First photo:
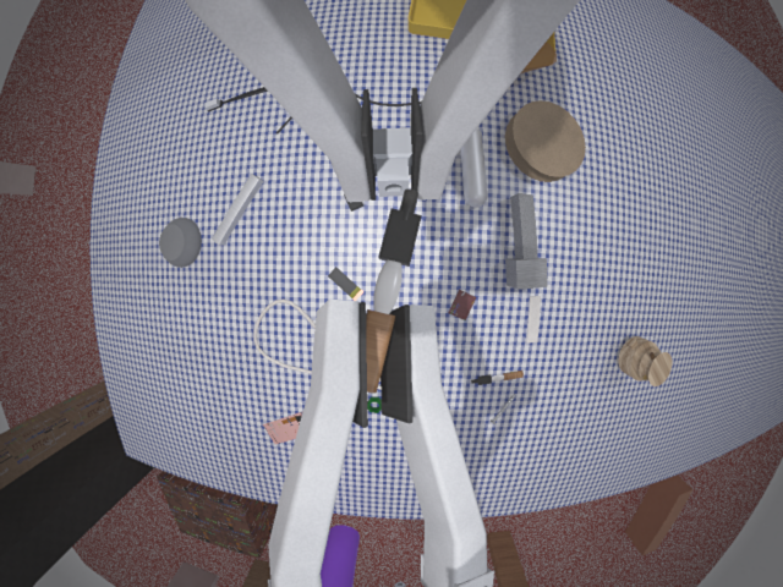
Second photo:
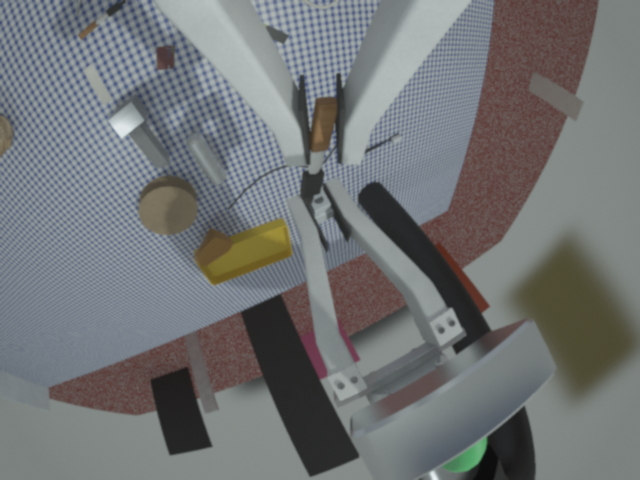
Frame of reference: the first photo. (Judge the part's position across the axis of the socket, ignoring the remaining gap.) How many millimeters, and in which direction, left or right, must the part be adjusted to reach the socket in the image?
6 mm, left
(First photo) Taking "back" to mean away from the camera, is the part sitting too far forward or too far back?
too far back
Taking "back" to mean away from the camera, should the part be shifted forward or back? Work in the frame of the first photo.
forward
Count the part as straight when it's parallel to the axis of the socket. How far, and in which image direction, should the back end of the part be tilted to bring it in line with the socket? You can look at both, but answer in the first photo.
16° to the right
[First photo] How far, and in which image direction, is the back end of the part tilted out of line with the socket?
16° to the left
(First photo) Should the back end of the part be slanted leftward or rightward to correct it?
It should be slanted rightward.
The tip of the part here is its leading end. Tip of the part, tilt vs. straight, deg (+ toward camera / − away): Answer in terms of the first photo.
8°
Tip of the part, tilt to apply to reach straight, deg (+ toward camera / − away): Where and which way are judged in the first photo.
-8°
